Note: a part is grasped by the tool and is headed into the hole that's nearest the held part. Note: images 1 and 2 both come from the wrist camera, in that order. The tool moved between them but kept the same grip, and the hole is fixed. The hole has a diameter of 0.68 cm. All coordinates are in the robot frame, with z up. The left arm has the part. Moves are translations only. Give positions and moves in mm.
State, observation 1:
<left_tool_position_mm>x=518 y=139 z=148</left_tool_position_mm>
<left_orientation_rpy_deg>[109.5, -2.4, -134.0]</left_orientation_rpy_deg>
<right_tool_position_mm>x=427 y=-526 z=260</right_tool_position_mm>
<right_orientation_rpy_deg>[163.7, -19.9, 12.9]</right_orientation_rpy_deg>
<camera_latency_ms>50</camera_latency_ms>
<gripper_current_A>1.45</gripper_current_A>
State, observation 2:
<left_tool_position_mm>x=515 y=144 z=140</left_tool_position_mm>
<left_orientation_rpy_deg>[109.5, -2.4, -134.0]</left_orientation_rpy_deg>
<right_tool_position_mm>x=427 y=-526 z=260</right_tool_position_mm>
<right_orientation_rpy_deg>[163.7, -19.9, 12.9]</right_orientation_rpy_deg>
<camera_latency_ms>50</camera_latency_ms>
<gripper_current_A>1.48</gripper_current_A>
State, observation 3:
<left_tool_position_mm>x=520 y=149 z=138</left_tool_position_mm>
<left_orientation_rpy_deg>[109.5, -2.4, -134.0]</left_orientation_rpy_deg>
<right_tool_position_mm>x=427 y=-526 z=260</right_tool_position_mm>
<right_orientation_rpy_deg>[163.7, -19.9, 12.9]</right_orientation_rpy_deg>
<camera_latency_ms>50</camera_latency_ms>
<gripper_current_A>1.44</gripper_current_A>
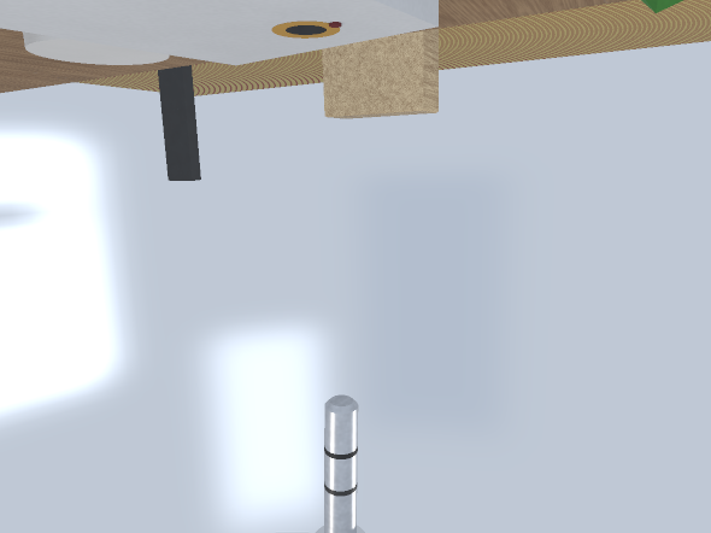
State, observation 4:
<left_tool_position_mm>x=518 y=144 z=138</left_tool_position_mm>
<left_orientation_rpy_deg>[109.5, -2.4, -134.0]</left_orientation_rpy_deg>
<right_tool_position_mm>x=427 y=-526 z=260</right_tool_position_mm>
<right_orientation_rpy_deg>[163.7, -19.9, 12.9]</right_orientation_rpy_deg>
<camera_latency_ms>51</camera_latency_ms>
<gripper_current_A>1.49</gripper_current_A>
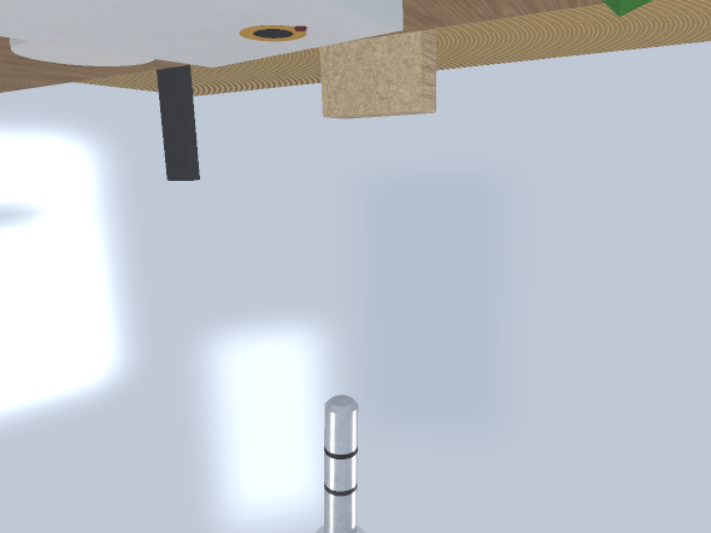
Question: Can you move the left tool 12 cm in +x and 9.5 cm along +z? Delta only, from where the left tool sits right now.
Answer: x=120 y=0 z=95
